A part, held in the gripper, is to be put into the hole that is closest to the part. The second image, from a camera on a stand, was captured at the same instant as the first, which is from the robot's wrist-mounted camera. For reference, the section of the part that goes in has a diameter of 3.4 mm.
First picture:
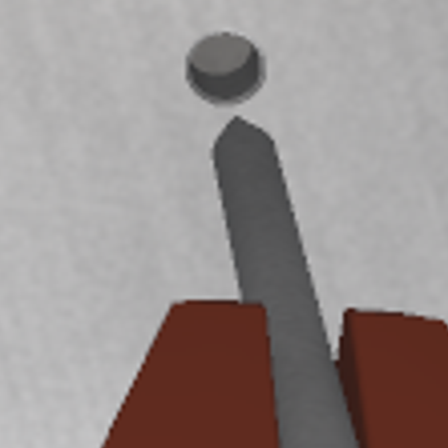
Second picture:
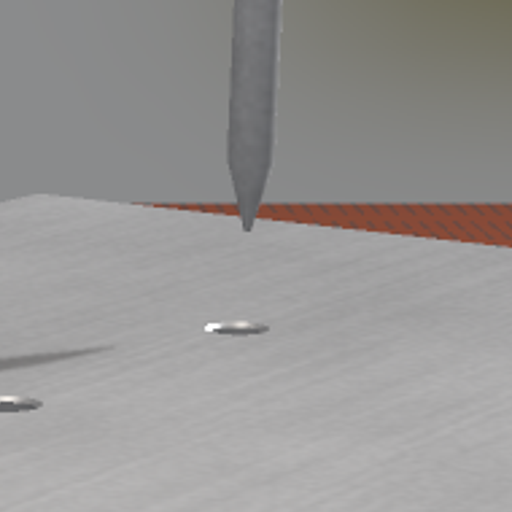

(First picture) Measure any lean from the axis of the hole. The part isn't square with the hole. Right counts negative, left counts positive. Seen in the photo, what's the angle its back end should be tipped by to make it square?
-2°
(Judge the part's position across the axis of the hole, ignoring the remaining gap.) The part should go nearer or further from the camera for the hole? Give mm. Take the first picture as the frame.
Nearer, 1 mm.
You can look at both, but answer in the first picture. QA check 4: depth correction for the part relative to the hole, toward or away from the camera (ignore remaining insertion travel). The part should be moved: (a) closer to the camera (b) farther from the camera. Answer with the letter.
a
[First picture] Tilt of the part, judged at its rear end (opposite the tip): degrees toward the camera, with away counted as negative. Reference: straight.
-2°
